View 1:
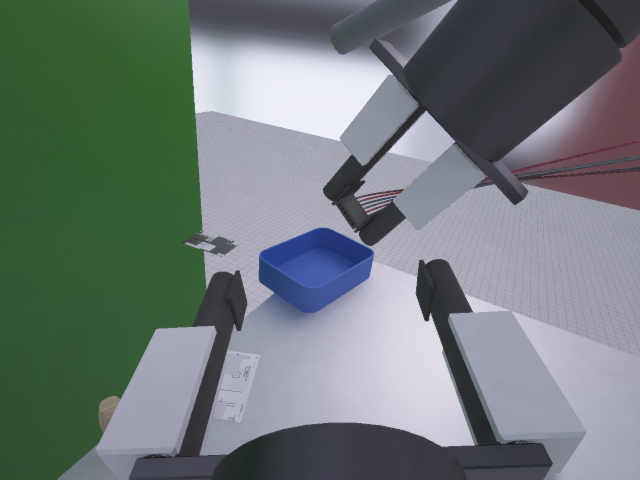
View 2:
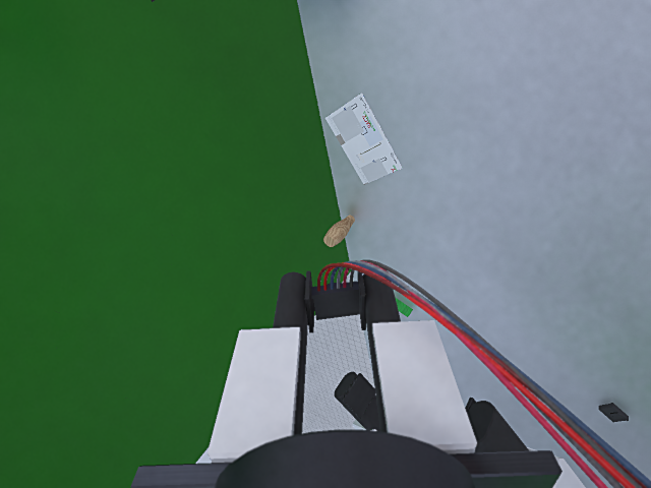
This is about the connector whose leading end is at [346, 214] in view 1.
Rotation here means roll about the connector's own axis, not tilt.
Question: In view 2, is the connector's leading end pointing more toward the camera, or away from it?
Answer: away
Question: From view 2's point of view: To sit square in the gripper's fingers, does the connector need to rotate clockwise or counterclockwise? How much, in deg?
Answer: 6 degrees clockwise
